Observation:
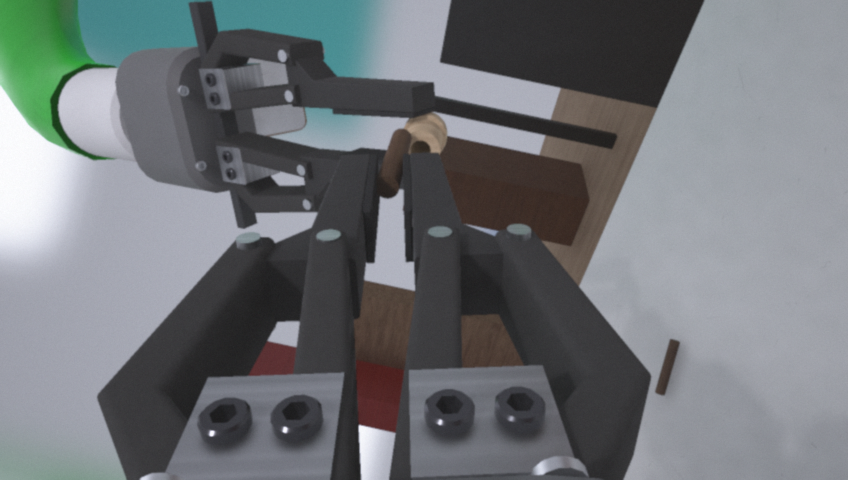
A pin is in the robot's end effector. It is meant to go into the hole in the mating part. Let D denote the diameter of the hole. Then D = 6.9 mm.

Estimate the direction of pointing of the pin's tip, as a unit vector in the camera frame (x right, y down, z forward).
[0.07, -0.50, 0.86]

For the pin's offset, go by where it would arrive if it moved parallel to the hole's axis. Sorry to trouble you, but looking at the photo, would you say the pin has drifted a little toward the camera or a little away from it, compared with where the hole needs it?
toward

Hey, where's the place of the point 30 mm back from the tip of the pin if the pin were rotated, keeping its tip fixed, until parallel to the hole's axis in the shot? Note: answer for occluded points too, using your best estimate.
[389, 165]

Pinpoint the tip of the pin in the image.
[401, 138]

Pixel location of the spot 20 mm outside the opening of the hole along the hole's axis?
[415, 168]

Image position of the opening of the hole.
[420, 150]

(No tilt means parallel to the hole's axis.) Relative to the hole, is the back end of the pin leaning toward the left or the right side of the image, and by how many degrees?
Toward the right side, 2.0 degrees

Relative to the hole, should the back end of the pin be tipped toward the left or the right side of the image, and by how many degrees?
Toward the left side, 2.0 degrees

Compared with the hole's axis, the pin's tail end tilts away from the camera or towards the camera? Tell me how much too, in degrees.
Away, 4.8°

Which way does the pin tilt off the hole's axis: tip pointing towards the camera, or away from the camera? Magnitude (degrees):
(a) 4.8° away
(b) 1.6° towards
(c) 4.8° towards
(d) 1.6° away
c

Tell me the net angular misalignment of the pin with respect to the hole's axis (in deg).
5.2°
